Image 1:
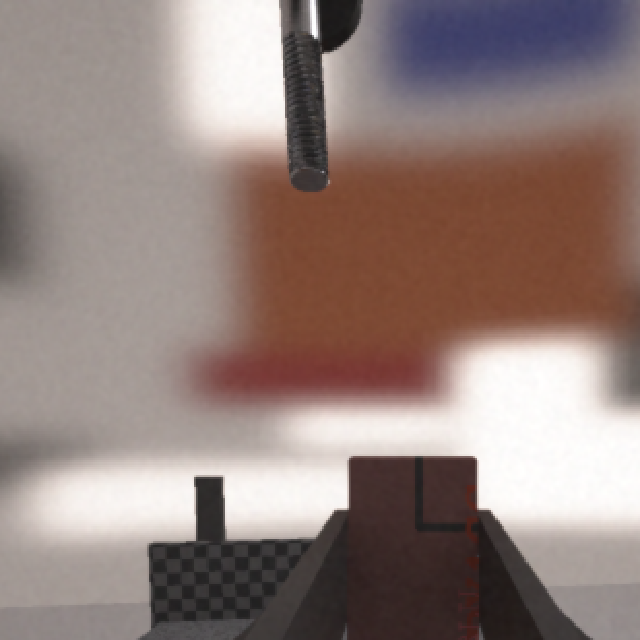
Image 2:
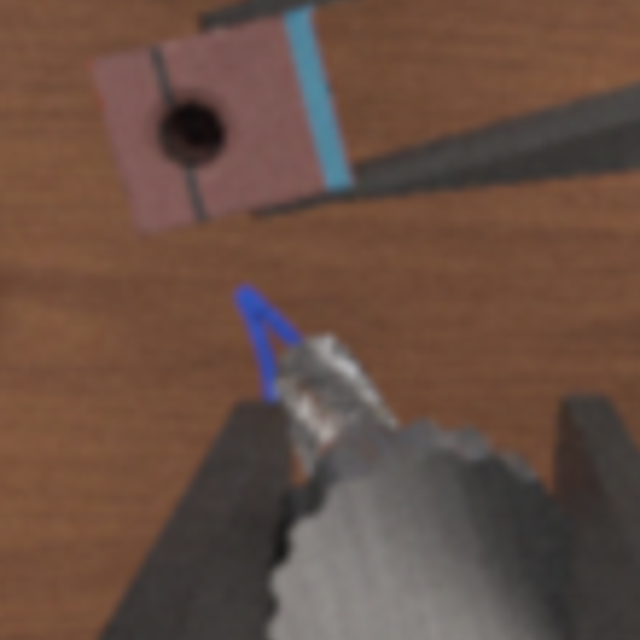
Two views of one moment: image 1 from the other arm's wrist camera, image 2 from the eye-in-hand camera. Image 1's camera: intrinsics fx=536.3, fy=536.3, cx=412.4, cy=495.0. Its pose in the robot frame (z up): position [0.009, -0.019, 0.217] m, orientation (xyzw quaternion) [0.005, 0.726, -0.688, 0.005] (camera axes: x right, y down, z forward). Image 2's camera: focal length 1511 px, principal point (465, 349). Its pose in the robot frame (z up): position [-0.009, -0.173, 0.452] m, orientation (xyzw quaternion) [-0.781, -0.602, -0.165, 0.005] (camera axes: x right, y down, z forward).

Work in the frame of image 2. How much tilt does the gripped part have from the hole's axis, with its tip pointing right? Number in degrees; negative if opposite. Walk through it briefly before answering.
Tip at (315, 379)
50 mm back along its center line: (400, 541)
If it were straight, that would be at (334, 525)
The difference has a component of 66.2 px right
At about 12.41 px/mm, that's 66.2 / 12.41 = 5.3 mm
Its tail end leans asin(5.3 / 50) = 6° that way, so its tip points left
Answer: -6
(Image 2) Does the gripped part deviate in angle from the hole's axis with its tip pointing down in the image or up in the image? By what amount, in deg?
up, 2 degrees
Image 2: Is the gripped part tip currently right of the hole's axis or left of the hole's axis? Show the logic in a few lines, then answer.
Tip at (315, 379), hole at (191, 136)
Gap along the axis ≈ 70.0 mm
Pushed straight in, it lands at (302, 275)
Its miss has a component of 107.0 px right
Scale that way ≈ 6.52 px/mm
Offset = 107.0 / 6.52 = 16.4 mm
Answer: right
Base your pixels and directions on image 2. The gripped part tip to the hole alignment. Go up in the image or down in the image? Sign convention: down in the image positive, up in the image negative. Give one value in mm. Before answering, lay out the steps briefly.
Tip at (315, 379), hole at (191, 136)
Gap along the axis ≈ 70.0 mm
Pushed straight in, it lands at (302, 275)
Its miss has a component of 140.7 px down in the image
Scale that way ≈ 6.44 px/mm
Offset = 140.7 / 6.44 = 21.8 mm
Answer: -21.8
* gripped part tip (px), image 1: (309, 182)
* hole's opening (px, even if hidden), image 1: (411, 469)
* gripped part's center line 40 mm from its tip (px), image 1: (299, 19)
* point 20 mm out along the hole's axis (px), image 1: (411, 392)
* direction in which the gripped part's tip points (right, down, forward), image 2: [-0.23, -0.24, 0.94]
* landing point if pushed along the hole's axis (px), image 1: (304, 463)
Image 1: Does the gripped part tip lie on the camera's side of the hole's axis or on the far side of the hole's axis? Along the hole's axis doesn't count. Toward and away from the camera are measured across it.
camera's side
